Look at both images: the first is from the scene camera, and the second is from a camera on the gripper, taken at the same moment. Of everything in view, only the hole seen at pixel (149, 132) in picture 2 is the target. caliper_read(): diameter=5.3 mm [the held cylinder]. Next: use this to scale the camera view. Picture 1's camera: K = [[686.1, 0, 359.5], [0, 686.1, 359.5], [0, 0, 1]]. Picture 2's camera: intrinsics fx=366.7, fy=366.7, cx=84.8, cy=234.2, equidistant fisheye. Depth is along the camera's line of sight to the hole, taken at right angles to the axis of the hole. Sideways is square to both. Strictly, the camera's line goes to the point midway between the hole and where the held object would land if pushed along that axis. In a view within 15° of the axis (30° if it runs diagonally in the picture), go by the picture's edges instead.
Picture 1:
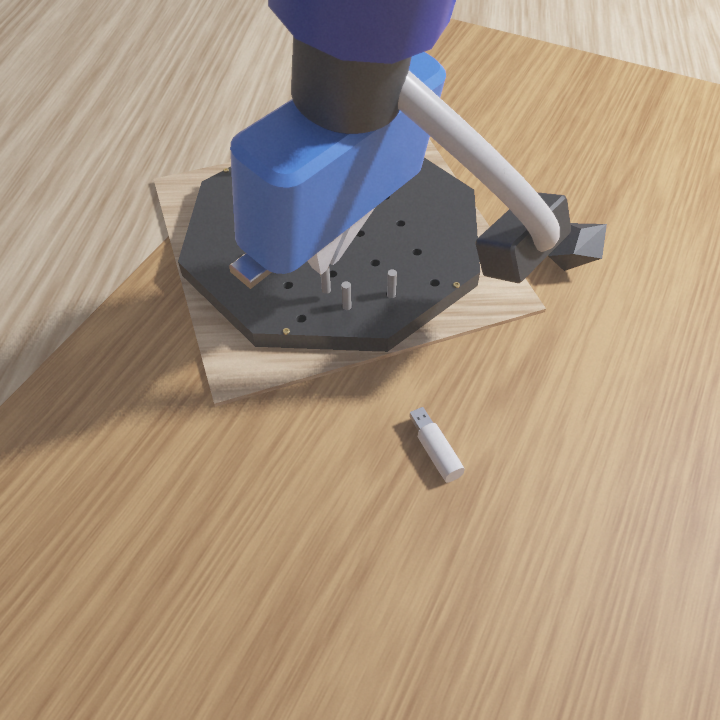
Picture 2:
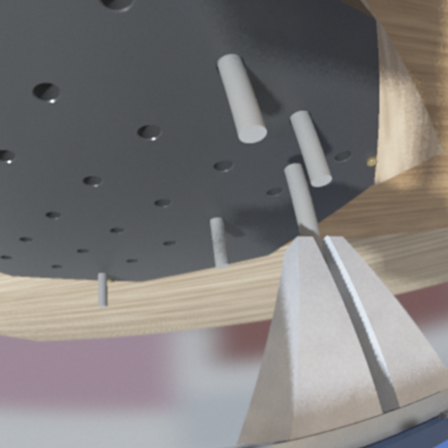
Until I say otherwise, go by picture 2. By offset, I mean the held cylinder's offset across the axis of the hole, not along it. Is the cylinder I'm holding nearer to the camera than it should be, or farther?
It's farther than it should be.
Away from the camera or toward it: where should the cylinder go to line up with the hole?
Toward it
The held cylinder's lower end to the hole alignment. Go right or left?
Left
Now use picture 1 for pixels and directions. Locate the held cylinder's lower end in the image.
(326, 290)
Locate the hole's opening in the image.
(375, 262)
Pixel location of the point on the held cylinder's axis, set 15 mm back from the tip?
(325, 272)
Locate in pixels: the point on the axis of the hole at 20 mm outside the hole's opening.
(375, 238)
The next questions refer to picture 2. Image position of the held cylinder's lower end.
(293, 168)
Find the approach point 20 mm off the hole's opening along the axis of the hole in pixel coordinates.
(156, 203)
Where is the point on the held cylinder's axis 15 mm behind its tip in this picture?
(306, 218)
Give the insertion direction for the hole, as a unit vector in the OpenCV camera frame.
[0.01, -0.92, 0.38]
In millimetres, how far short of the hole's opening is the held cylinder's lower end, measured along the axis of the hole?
6.4 mm
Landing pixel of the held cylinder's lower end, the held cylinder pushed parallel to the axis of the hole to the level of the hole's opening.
(287, 149)
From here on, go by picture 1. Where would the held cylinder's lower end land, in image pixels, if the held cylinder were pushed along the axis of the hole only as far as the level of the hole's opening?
(326, 297)
